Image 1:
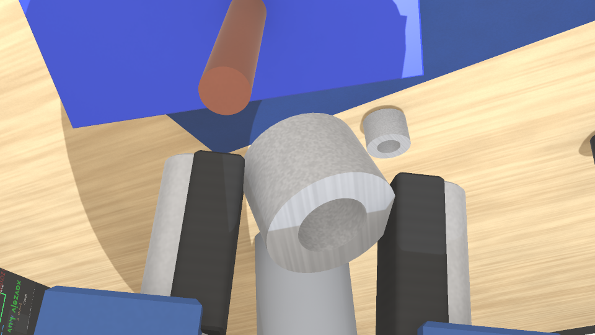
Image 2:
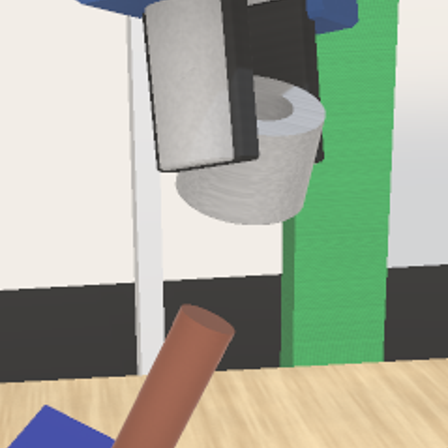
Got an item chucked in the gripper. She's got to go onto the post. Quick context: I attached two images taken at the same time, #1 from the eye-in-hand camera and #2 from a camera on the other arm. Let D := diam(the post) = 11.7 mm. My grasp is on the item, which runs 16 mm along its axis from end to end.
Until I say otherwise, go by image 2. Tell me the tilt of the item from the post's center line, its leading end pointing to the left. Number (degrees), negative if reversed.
-13

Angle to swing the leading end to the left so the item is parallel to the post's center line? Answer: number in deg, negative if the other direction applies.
13

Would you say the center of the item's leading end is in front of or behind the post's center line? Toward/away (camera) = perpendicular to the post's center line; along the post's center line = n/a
In front

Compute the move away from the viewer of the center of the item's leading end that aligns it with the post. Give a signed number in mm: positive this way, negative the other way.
16.1
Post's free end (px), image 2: (208, 319)
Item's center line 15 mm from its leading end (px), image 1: (329, 220)
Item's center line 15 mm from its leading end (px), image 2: (256, 112)
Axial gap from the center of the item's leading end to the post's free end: 27.2 mm

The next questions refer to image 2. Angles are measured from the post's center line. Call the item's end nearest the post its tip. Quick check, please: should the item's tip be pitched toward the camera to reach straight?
Yes

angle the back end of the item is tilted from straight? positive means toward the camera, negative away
+18°
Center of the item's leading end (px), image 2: (239, 192)

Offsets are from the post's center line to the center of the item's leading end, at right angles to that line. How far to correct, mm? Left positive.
-5.4 mm
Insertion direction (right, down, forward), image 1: [0.01, -0.53, 0.85]
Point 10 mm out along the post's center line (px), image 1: (218, 111)
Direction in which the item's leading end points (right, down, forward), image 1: [-0.33, -0.63, 0.70]
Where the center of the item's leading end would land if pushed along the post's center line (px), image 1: (300, 100)
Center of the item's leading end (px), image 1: (299, 163)
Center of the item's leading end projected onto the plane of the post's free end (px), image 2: (172, 327)
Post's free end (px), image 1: (224, 91)
